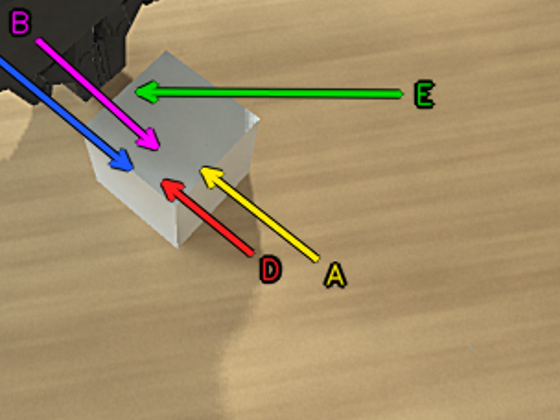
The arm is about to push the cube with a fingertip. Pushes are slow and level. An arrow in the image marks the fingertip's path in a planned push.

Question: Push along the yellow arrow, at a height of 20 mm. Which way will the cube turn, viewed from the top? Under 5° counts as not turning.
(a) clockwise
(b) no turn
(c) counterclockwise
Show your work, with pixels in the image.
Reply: The push goes from [316, 258] to [204, 170].
In the image, it goes mostly left.
The center of mass is at [171, 151]. Projected to the push's height, it's at [171, 145].
The push's line passes through the center of mass.
Pushing left, through the center of mass, slides it with almost no turn.
Answer: b
